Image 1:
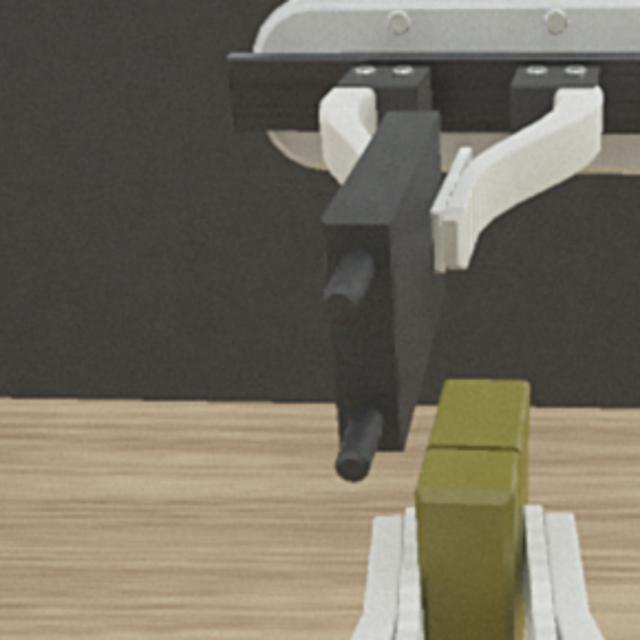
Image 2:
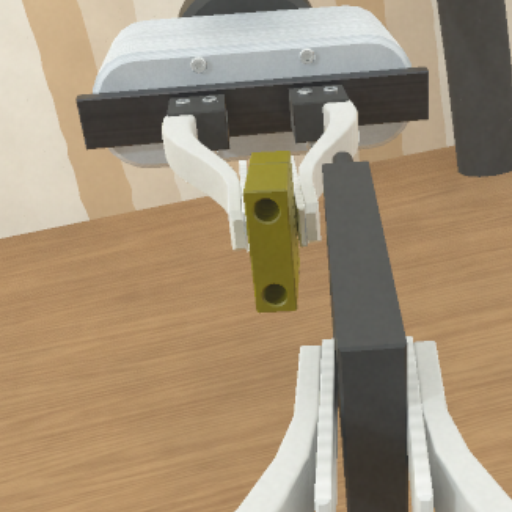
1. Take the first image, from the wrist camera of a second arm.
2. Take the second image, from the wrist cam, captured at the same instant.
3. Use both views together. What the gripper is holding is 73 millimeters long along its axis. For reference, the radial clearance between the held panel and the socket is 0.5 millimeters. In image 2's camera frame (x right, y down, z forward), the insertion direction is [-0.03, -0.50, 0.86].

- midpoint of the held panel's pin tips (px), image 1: (345, 391)
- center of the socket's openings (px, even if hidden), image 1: (488, 495)
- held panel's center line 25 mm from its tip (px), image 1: (376, 310)
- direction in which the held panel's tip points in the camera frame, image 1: [-0.09, 0.49, -0.87]
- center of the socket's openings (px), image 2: (271, 254)
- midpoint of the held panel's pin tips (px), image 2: (344, 206)
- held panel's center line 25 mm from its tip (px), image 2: (352, 265)
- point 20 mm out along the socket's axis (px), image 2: (265, 301)
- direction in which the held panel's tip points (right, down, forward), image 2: [-0.06, -0.52, 0.85]
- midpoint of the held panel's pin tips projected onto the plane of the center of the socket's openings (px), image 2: (344, 201)
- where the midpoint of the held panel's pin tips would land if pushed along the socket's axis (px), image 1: (340, 401)

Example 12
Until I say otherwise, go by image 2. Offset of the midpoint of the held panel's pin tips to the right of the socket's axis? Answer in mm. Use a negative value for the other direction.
14.9

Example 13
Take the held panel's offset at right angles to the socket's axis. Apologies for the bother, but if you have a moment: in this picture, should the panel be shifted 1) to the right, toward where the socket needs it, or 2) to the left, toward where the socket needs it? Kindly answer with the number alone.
2

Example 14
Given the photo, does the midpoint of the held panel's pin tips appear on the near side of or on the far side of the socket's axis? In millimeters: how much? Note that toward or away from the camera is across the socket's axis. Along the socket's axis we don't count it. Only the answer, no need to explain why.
12.9 mm to the near side

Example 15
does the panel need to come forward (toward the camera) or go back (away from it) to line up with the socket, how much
back, 12.9 mm

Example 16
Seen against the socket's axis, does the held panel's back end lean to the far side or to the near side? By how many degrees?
1 degree to the far side

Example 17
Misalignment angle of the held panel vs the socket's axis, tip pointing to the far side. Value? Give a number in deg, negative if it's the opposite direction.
-1

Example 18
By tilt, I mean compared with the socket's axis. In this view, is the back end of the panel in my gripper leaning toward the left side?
No

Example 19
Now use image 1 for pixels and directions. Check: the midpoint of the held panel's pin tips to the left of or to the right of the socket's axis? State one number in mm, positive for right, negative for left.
-18.7

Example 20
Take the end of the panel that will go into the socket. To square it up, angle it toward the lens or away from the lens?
Away from the lens

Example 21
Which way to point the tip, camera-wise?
Away from the camera.
